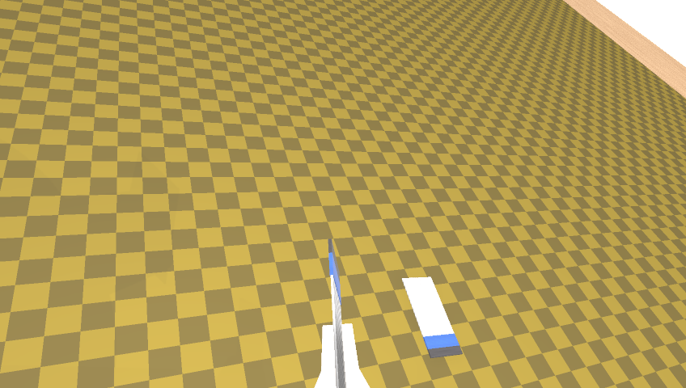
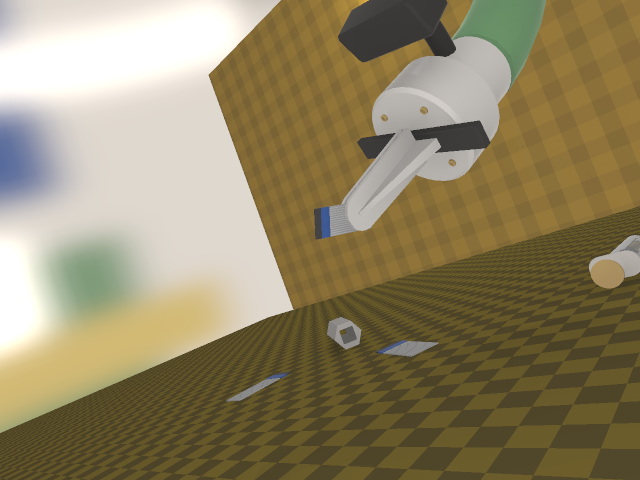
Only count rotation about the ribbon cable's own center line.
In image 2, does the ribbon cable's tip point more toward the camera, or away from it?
toward

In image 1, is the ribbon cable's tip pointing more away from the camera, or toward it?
away

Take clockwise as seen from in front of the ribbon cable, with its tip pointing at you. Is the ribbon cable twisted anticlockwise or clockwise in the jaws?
clockwise

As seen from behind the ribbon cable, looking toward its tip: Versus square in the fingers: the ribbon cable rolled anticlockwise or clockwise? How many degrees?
5 deg anticlockwise
